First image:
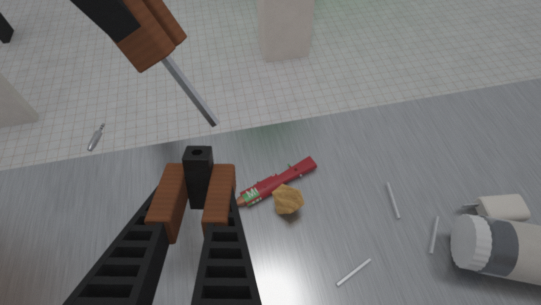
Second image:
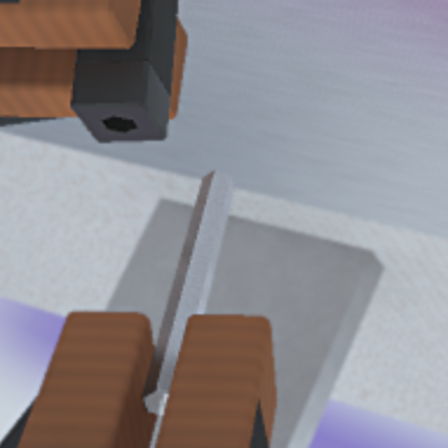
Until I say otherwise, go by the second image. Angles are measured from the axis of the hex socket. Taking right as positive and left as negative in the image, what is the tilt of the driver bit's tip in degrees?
7°

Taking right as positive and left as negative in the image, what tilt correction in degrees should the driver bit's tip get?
-7°

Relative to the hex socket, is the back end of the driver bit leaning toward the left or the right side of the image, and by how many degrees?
Toward the left side, 7 degrees

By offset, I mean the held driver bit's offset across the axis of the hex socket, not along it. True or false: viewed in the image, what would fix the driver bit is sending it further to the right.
False

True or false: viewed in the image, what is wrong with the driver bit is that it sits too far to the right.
True

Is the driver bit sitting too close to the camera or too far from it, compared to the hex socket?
Too far

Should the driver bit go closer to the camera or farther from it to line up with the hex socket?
Closer

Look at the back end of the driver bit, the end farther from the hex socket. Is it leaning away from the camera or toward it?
Toward it

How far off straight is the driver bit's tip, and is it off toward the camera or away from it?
31°, away from the camera
